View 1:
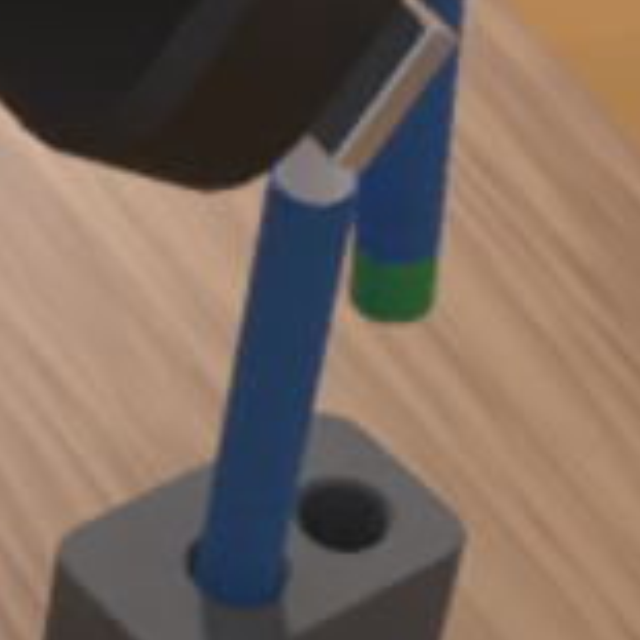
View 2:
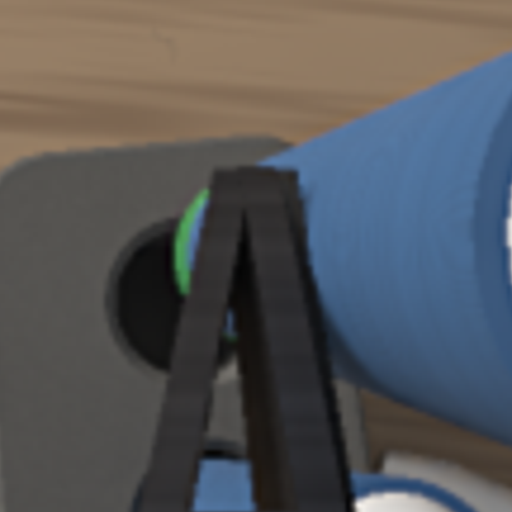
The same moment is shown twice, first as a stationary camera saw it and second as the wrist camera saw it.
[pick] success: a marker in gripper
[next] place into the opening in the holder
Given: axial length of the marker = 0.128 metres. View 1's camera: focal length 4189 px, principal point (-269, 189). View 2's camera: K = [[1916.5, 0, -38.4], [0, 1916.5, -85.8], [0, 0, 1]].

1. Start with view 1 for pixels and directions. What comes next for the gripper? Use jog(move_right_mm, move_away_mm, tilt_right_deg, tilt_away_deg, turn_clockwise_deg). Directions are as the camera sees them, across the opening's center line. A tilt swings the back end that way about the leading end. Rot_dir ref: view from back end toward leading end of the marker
jog(-0.2, -0.2, 5, 2, 0)

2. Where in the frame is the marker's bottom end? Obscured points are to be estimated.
(391, 299)

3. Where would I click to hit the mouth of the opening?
(343, 514)

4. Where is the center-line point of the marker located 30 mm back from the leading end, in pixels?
(404, 146)

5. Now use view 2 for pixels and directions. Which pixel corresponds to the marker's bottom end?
(259, 257)

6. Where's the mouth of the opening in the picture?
(189, 302)

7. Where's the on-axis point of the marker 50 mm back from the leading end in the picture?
(375, 254)

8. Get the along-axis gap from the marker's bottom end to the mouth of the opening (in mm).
45.0 mm

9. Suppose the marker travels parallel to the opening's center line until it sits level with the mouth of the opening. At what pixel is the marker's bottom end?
(189, 298)

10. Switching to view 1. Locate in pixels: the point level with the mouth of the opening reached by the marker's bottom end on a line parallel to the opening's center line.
(344, 513)

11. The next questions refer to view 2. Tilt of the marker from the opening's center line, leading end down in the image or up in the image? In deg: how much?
up, 5.0 deg

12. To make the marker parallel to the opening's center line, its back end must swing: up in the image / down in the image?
up
